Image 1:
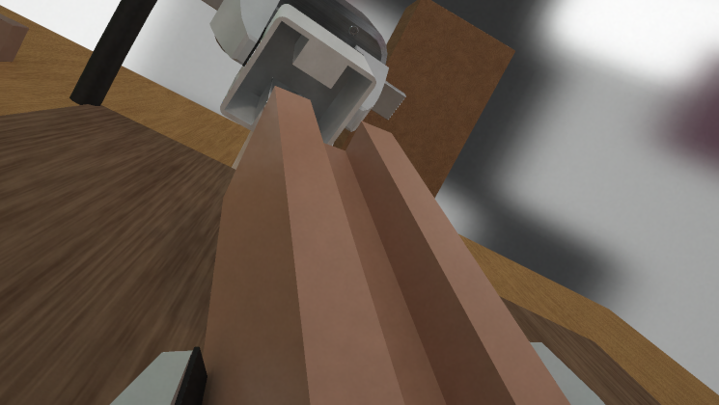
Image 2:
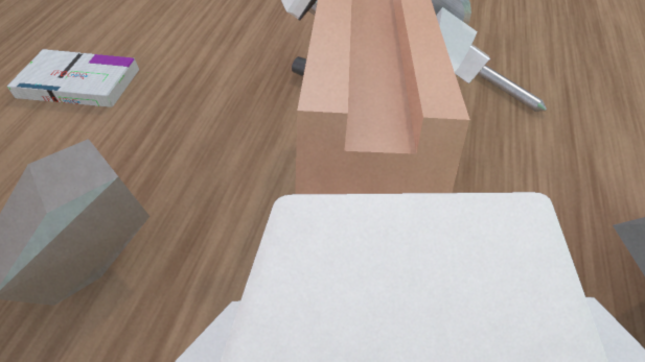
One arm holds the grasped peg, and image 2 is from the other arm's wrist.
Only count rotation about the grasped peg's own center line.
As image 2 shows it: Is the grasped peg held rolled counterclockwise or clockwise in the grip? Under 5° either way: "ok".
Counterclockwise
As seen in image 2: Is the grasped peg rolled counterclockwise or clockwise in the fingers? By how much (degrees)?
Counterclockwise, 28°
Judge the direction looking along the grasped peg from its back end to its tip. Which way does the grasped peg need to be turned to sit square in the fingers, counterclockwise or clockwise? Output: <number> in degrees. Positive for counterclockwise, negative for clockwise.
+28
